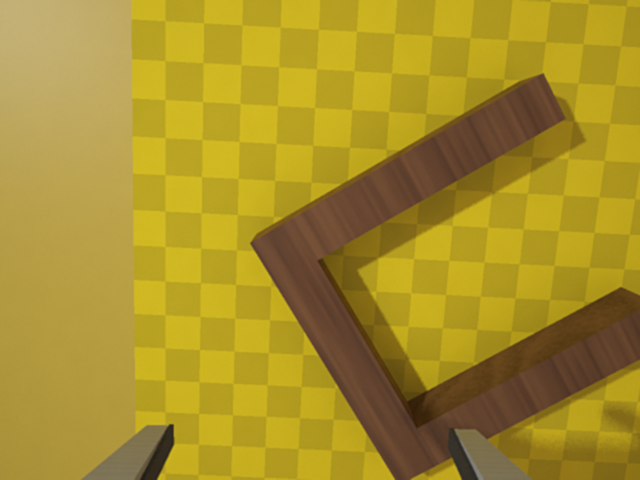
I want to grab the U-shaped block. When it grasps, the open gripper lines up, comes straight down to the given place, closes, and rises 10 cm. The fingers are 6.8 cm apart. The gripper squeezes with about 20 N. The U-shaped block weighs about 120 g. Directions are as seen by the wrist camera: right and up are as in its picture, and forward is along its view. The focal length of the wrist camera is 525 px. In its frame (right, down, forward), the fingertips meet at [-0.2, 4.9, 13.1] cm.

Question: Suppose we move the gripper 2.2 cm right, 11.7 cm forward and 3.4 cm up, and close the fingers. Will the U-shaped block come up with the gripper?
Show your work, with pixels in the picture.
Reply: Open fingertips: [289, 270] and [433, 272]
Their height above the table: 0.7 cm
Way in: a finger hits the U-shaped block at [286, 274].
Answer: No.

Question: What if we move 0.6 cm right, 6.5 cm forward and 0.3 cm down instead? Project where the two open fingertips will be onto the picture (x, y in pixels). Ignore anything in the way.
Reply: [237, 377] and [420, 380]

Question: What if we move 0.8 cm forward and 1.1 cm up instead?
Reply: [182, 380] and [441, 384]
